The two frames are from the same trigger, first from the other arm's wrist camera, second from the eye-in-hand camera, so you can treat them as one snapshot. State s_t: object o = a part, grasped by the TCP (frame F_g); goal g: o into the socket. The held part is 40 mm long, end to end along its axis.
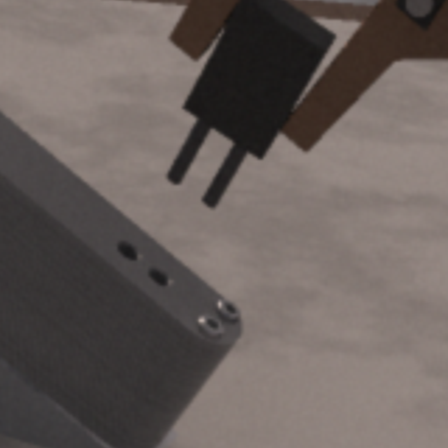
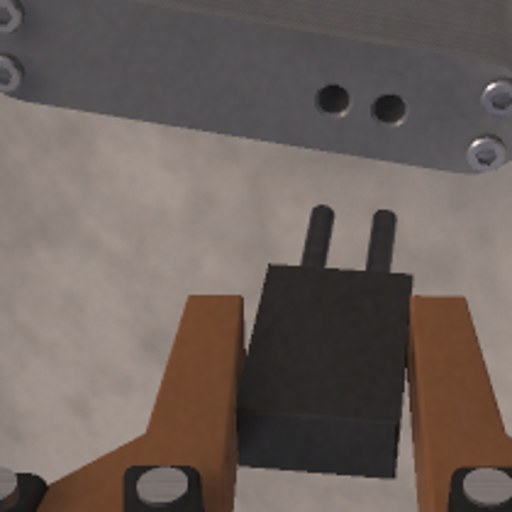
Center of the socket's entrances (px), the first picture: [144, 263]
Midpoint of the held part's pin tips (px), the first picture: [191, 190]
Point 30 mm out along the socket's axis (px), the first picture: [219, 151]
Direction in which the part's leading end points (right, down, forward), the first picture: [-0.48, 0.60, 0.63]
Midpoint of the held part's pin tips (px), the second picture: [353, 216]
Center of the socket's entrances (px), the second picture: [361, 106]
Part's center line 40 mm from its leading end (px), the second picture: [316, 446]
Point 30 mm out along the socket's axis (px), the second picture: [352, 227]
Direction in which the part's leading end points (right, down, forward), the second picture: [0.11, -0.66, 0.74]
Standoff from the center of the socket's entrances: 22 mm
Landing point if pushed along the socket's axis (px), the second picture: [360, 130]
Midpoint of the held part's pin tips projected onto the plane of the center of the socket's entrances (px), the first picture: [137, 271]
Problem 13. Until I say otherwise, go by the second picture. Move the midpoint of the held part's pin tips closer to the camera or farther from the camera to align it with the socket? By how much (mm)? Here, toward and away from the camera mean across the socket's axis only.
Closer, 4 mm
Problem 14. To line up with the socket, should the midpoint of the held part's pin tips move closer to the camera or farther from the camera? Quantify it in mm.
Closer, 4 mm
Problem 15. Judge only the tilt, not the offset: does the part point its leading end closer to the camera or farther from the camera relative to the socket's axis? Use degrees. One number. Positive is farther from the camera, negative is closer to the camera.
-2.9
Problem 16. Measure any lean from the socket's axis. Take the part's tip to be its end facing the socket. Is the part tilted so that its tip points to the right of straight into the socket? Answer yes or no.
yes
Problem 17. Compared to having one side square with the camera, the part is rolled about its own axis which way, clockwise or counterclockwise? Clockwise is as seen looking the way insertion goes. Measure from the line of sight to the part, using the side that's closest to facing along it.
Counterclockwise
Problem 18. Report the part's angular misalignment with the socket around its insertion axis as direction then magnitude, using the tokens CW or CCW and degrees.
CCW 8.6
